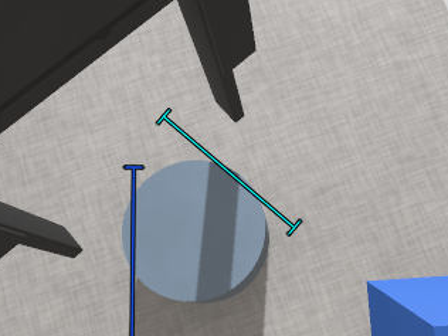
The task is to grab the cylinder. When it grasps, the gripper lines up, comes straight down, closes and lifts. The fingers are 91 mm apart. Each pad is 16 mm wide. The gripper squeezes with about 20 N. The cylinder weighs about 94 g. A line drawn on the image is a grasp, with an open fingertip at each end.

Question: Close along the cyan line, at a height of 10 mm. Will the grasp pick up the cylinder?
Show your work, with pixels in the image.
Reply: Open fingertips: (163, 116) and (294, 227)
Way in: clear.
The fingers overlap it by 21 mm from their tips.
They only catch its edge, so the first finger pushes it aside.
Answer: No.
